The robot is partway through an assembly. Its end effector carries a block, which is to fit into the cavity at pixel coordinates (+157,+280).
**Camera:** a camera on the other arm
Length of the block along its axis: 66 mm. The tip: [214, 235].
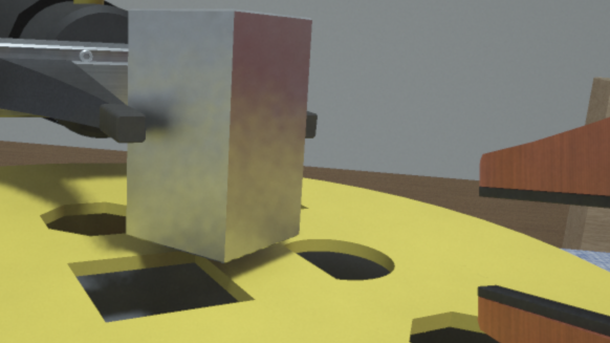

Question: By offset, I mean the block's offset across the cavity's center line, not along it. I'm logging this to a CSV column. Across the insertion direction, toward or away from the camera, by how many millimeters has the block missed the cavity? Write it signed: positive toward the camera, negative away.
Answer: -22.5
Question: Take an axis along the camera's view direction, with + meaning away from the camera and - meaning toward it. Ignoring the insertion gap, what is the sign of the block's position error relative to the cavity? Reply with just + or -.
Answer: +
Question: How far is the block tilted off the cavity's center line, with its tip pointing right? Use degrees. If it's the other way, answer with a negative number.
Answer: +1
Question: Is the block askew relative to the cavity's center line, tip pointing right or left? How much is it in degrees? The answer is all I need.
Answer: 1 degree right
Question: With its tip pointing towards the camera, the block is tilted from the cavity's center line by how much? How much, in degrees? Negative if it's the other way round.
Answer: +2
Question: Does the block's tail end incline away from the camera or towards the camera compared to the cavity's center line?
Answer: Away
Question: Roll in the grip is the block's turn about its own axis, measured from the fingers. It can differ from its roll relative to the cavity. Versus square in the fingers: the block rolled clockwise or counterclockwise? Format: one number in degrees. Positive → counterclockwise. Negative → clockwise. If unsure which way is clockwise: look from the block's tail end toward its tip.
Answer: +26
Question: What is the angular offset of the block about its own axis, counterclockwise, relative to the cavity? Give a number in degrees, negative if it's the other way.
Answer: +26
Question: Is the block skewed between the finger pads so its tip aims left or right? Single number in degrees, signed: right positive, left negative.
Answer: 0
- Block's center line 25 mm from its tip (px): [217, 155]
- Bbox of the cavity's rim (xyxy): [66, 249, 255, 322]
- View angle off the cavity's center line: 67 degrees
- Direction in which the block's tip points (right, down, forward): [-0.04, 0.98, 0.19]
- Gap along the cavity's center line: 5.9 mm
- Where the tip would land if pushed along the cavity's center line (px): [213, 254]
